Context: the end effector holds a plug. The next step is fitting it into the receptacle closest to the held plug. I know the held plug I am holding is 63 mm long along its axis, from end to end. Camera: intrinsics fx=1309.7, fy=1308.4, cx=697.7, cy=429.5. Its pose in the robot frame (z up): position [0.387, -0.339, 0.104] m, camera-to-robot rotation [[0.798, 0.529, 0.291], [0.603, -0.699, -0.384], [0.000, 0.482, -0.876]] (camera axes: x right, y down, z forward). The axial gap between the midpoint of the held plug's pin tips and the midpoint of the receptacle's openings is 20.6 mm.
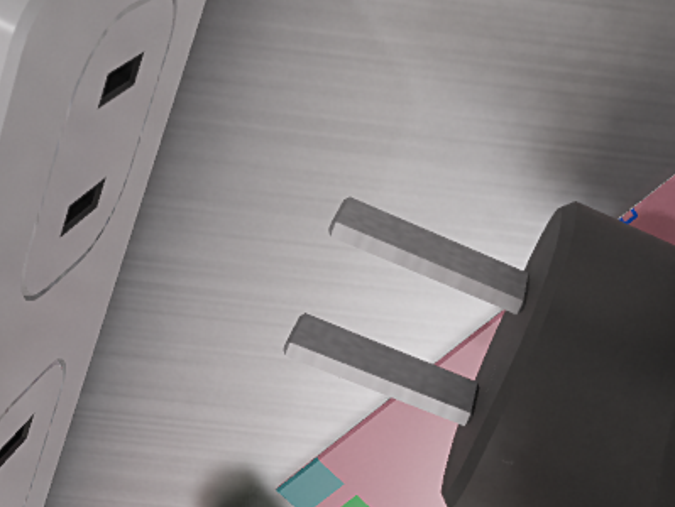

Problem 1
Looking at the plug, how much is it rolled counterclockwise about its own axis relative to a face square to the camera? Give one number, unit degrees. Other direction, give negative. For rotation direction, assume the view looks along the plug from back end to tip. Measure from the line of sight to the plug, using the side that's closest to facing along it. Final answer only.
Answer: 26.6
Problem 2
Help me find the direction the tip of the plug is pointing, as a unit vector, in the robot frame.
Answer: [-0.98, -0.19, 0.05]
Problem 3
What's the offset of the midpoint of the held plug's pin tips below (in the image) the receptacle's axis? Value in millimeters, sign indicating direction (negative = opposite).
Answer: 2.9
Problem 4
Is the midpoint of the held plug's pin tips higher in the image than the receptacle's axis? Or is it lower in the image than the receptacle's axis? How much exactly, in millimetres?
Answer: 2.9 mm lower
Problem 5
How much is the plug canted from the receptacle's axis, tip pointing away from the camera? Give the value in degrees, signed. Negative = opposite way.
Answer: -2.1
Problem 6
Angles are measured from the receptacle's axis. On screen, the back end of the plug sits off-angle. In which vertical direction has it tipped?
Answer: Up
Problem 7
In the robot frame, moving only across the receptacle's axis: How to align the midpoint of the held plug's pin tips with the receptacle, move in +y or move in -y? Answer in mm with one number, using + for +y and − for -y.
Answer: 2.2
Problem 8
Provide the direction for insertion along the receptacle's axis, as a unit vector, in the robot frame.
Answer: [-0.98, -0.17, 0.00]
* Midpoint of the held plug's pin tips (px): [313, 274]
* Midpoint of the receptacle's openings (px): [102, 144]
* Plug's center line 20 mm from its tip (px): [519, 359]
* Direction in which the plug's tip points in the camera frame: [-0.89, -0.37, -0.25]
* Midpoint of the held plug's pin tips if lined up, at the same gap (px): [326, 246]
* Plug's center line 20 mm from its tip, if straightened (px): [517, 365]
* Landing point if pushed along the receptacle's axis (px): [86, 173]
